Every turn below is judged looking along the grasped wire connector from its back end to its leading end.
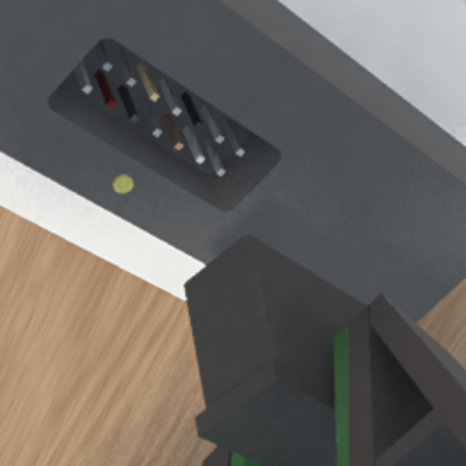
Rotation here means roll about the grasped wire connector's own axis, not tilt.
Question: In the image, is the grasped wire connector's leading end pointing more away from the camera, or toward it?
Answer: Away
